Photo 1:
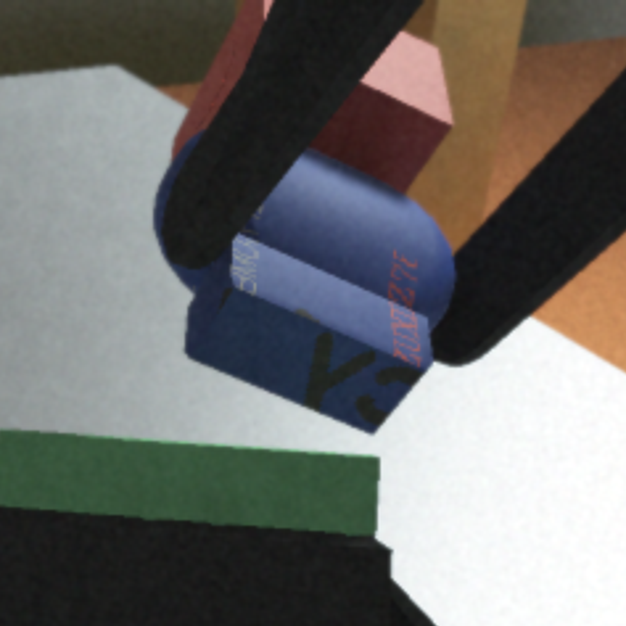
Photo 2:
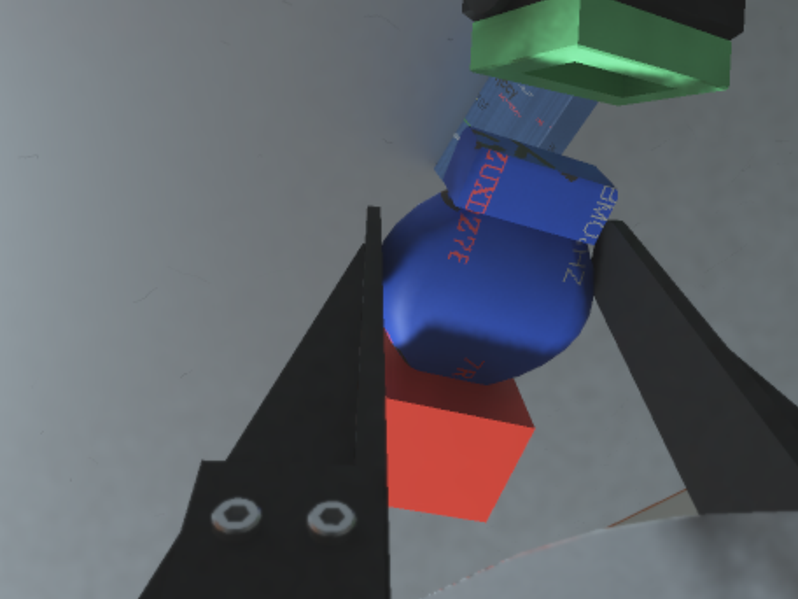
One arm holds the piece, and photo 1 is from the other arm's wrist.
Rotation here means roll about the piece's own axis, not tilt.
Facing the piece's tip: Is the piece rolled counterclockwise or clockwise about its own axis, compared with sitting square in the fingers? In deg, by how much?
counterclockwise, 6°
